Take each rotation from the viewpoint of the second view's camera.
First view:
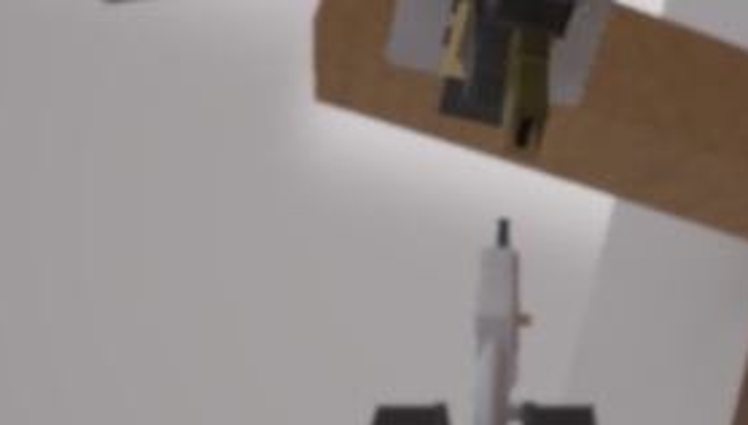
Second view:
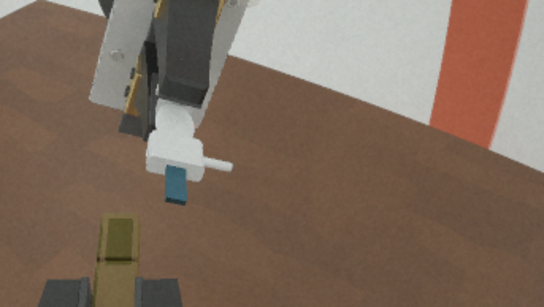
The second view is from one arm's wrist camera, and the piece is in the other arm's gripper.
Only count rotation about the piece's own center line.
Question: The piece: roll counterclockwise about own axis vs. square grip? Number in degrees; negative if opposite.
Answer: 2
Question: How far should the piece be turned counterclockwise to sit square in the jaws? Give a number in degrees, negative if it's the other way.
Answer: -2
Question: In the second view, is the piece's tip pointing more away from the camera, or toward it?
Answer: Toward
